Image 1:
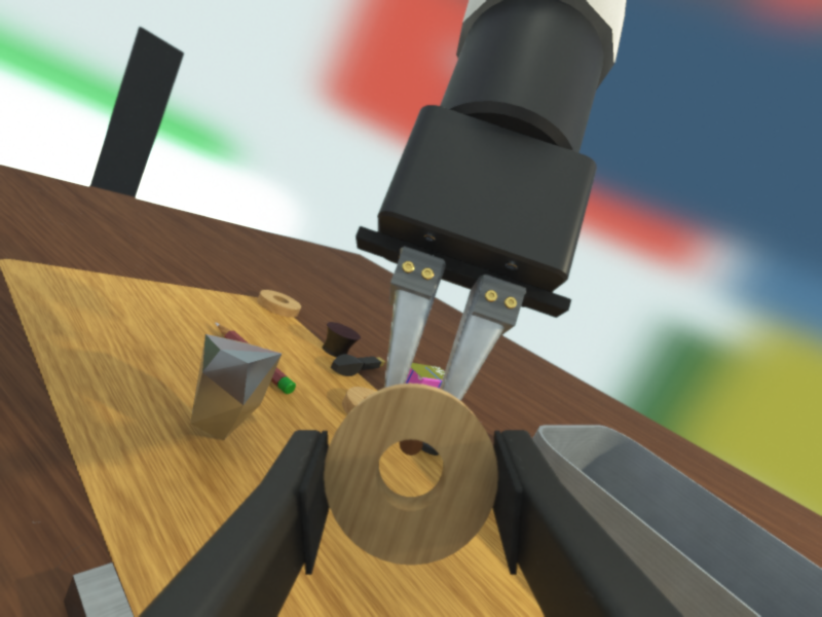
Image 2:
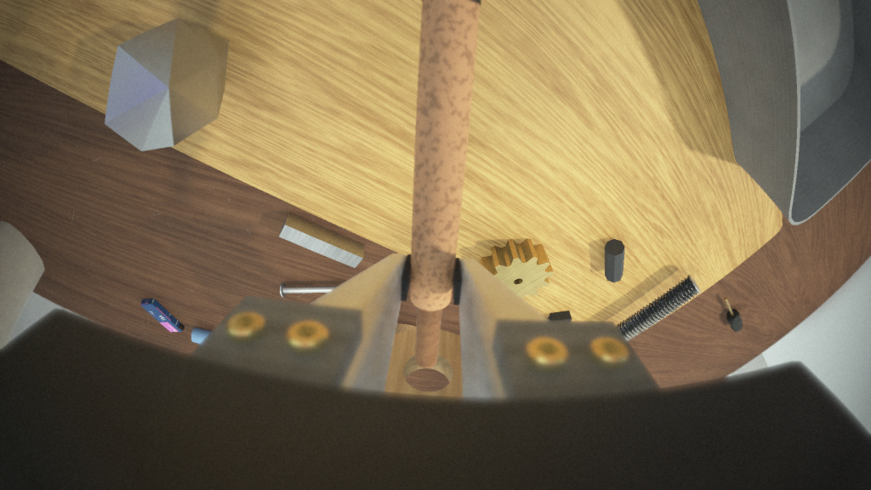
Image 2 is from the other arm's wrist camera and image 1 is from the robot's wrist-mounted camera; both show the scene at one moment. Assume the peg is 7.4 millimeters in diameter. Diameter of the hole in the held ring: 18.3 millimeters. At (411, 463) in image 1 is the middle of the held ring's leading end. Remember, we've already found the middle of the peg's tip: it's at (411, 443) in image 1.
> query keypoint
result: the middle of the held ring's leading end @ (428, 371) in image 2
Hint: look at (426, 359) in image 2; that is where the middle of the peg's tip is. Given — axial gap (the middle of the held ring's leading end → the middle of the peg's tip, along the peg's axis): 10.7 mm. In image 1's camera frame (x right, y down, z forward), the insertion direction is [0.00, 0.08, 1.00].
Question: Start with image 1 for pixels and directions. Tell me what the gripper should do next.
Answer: It's lined up and straight, so push it straight on.
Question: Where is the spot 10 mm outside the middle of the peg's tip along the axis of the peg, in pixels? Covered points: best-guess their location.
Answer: (411, 451)
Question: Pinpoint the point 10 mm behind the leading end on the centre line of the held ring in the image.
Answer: (411, 474)
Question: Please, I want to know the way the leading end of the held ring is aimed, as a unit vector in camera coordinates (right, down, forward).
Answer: [0.00, 0.07, 1.00]
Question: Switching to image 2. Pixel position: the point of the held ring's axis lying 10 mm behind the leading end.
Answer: (426, 386)
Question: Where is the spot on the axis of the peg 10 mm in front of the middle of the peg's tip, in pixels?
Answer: (424, 376)
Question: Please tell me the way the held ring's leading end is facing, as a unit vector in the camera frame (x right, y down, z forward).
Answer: [0.06, -0.85, -0.53]
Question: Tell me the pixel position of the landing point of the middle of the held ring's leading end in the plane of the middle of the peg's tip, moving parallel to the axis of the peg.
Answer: (429, 353)
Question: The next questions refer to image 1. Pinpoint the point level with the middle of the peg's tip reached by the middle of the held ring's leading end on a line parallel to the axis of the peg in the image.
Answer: (411, 454)
